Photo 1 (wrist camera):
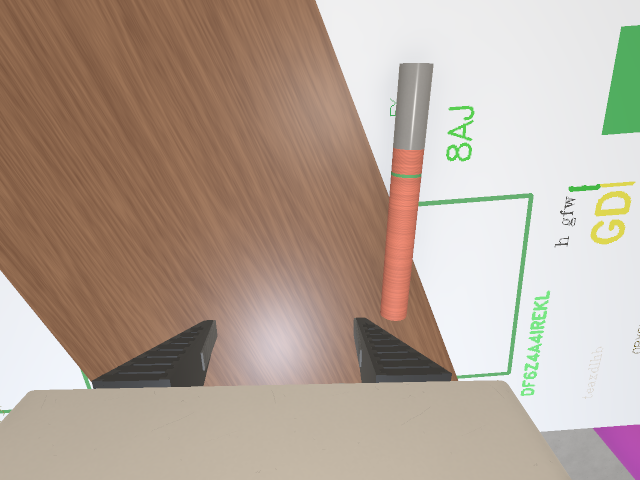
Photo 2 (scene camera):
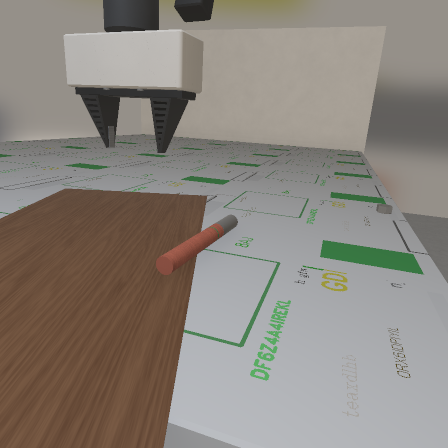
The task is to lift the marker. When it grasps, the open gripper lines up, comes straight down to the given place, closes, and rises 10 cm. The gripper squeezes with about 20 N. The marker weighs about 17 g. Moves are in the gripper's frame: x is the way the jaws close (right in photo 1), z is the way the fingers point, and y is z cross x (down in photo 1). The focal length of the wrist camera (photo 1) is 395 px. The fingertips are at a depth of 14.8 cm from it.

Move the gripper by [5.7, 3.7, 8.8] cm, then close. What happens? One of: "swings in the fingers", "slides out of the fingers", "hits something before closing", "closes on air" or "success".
success
